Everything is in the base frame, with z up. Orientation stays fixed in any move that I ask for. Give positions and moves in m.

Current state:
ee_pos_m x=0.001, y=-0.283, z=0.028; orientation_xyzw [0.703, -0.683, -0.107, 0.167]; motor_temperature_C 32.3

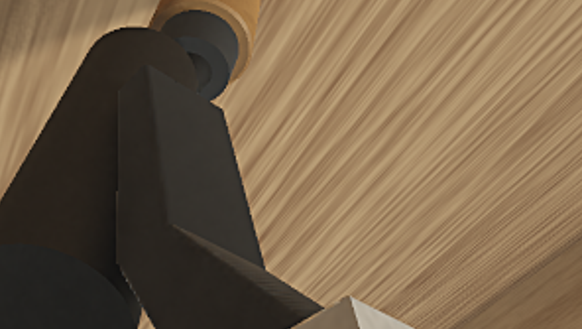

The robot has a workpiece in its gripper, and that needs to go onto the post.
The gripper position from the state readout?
x=0.001, y=-0.283, z=0.028
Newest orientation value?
[0.703, -0.683, -0.107, 0.167]
